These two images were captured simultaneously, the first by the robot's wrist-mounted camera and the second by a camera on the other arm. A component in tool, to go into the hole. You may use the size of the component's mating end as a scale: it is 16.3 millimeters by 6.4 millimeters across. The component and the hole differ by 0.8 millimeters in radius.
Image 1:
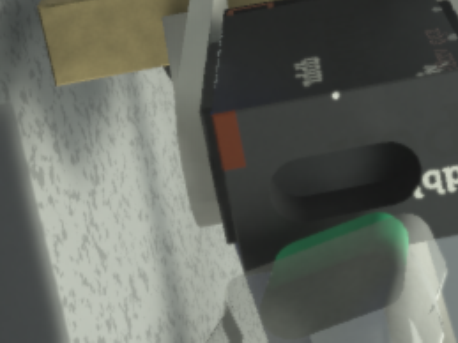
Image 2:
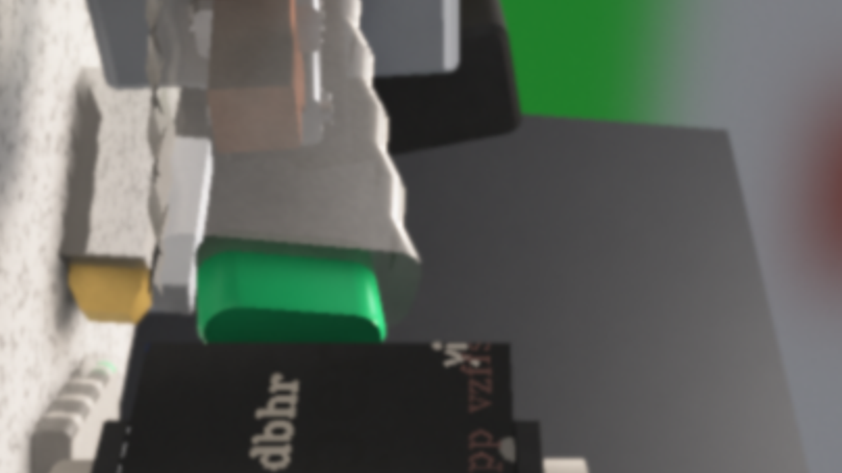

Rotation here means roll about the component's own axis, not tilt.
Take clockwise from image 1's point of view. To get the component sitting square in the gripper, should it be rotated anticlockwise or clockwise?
clockwise

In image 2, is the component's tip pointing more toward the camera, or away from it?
toward

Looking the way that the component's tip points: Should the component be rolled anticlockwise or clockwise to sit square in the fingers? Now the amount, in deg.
clockwise, 15 deg
